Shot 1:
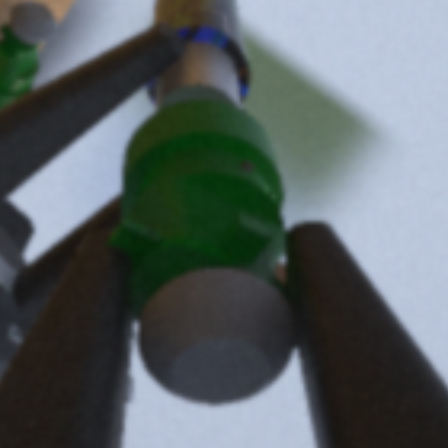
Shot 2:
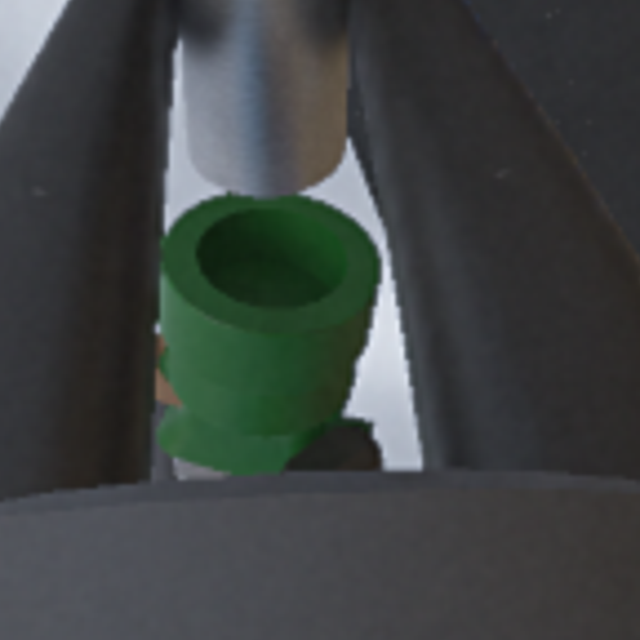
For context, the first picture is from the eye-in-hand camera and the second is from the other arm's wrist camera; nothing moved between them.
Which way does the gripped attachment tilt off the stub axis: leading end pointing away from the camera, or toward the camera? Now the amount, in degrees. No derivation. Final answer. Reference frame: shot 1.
Toward, 6°
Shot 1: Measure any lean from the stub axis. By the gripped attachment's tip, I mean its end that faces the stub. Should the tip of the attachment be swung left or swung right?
It should be swung right.
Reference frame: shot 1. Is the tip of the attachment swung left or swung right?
It's swung left.
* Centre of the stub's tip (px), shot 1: (198, 126)
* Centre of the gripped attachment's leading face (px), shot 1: (199, 166)
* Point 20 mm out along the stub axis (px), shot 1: (199, 169)
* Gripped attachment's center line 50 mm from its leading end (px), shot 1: (219, 364)
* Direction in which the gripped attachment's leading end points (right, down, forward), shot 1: [-0.08, -0.39, 0.92]
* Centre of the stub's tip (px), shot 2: (266, 144)
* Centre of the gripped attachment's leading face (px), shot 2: (272, 256)
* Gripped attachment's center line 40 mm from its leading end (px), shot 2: (250, 442)
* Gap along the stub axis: 19 mm
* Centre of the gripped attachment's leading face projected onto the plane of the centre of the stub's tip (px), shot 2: (268, 144)
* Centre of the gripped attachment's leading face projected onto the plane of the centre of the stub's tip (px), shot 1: (198, 125)
